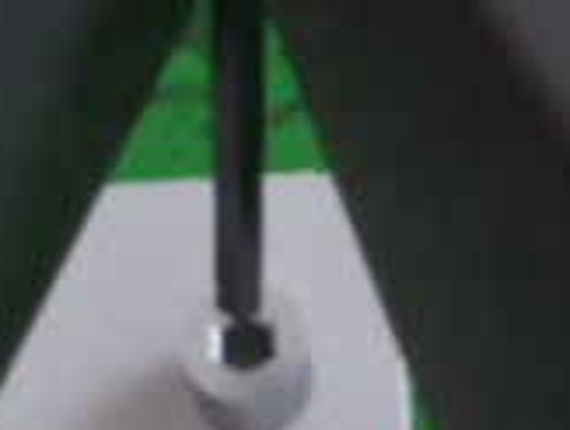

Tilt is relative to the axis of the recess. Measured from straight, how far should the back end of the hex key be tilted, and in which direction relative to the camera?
2°, away from the camera
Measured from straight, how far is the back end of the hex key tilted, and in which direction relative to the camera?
2°, toward the camera
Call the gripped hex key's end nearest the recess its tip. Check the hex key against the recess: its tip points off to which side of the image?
Left
